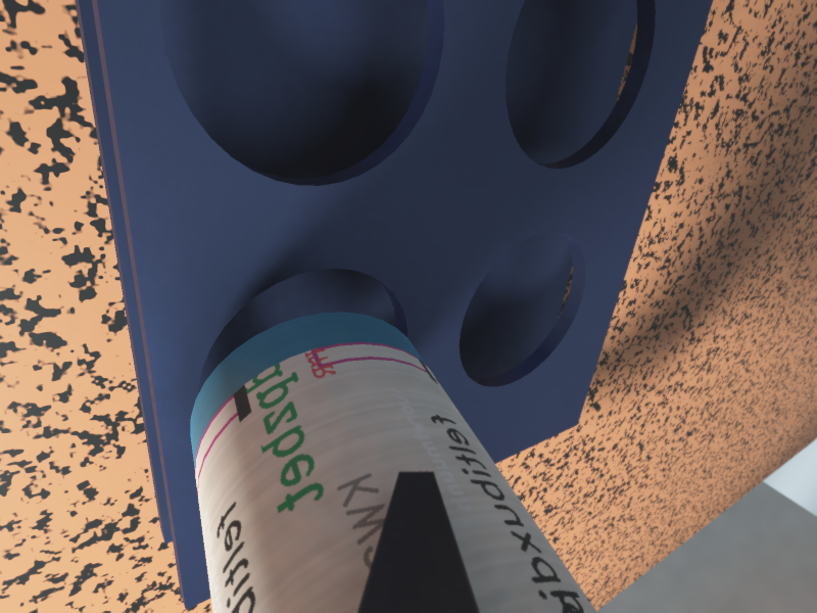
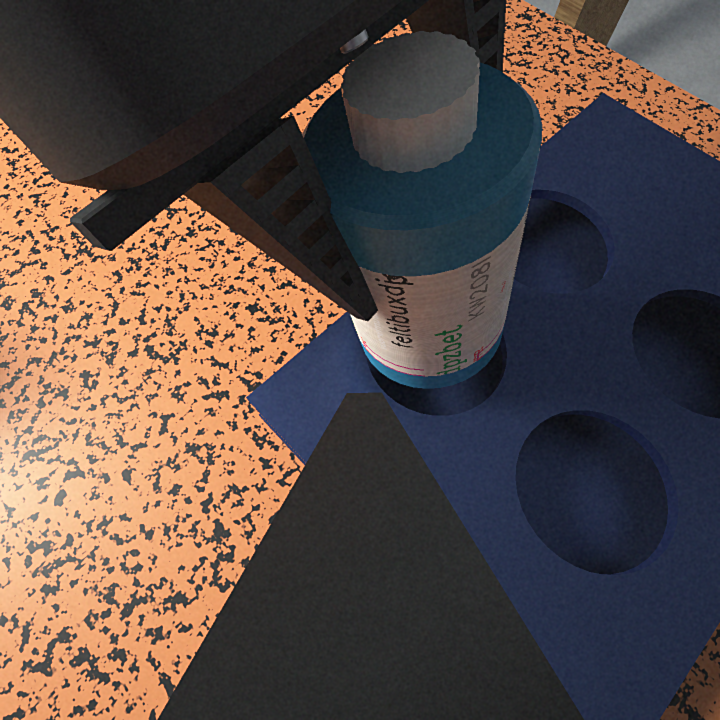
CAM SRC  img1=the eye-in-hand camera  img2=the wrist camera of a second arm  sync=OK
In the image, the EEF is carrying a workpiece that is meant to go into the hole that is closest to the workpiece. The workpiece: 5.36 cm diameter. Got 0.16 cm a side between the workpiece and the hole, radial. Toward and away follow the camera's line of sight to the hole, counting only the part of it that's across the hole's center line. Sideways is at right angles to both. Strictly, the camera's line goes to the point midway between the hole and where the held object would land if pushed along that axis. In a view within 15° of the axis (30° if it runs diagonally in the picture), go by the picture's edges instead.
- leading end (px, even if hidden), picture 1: [313, 404]
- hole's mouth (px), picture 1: [314, 372]
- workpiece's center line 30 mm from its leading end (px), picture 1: [355, 510]
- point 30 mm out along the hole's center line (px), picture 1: [375, 446]
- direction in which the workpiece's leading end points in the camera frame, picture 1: [-0.40, -0.53, 0.75]
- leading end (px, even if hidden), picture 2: [429, 325]
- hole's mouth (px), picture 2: [435, 347]
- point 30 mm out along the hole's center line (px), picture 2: [449, 311]
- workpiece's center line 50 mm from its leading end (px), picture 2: [422, 237]
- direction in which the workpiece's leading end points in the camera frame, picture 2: [0.18, 0.44, 0.88]
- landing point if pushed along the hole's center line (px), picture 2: [425, 338]
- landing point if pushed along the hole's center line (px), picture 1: [293, 378]
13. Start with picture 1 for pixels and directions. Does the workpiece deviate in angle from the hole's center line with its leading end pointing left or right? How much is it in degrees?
right, 11 degrees
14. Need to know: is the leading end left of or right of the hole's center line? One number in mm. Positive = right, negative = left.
-4.9
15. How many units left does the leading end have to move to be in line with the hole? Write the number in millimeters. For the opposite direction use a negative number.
-4.9
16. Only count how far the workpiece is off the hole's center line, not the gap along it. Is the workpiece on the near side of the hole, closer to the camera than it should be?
Yes
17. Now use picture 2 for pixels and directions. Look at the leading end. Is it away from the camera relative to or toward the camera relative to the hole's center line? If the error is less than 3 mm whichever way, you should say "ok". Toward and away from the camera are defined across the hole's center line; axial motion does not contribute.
ok
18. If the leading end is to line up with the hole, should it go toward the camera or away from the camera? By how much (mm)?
toward, 2.3 mm
